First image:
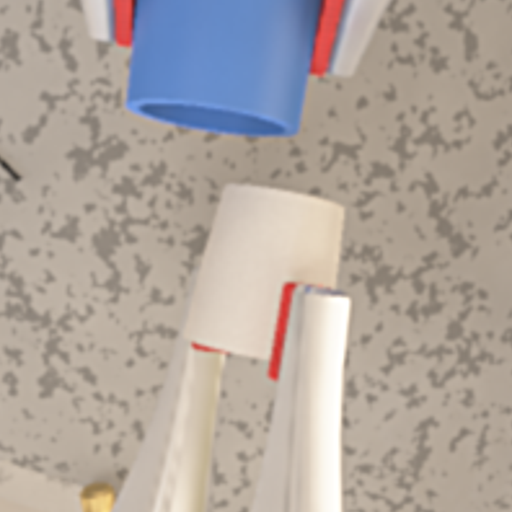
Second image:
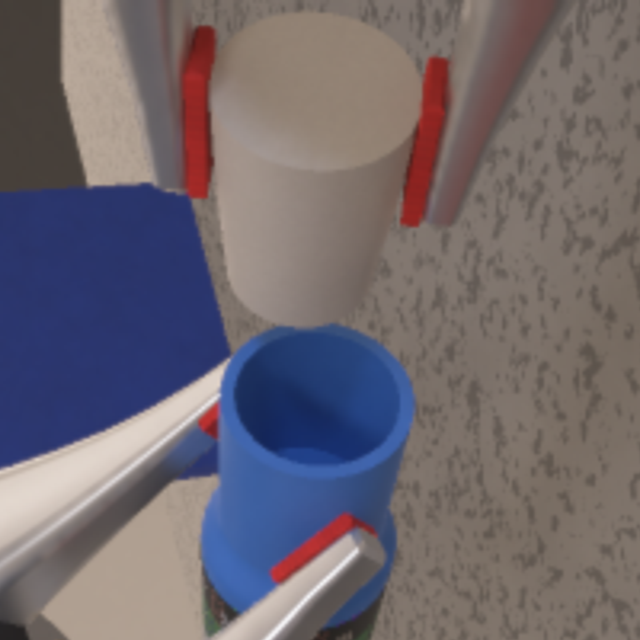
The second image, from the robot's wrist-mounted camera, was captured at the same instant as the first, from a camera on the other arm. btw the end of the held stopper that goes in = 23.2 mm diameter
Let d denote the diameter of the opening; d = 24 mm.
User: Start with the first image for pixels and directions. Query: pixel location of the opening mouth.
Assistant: [212, 120]
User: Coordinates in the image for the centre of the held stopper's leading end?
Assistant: [284, 197]
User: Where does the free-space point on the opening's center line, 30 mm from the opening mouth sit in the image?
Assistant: [185, 307]
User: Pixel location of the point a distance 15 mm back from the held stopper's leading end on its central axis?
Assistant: [265, 287]
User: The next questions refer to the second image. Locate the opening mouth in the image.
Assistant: [317, 397]
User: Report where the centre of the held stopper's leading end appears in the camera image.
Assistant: [299, 268]
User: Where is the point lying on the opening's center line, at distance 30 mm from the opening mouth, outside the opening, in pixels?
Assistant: [341, 212]
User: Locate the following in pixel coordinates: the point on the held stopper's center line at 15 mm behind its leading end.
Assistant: [308, 172]
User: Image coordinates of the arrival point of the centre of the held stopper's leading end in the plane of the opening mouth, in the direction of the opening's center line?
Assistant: [294, 323]
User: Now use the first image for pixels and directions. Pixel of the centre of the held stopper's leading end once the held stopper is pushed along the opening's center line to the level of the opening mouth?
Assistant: [294, 134]
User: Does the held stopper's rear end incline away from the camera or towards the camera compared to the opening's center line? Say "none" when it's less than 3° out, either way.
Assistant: none
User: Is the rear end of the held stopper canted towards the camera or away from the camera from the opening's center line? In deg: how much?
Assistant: 1.4° towards
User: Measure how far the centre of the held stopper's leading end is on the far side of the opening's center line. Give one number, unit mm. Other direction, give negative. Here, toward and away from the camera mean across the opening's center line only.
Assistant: 2.6
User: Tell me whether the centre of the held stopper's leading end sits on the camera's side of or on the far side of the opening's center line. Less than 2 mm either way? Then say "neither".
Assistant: far side
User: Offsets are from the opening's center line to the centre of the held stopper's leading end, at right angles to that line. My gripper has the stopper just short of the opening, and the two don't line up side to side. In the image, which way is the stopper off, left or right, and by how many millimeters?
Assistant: Right, 13.6 mm
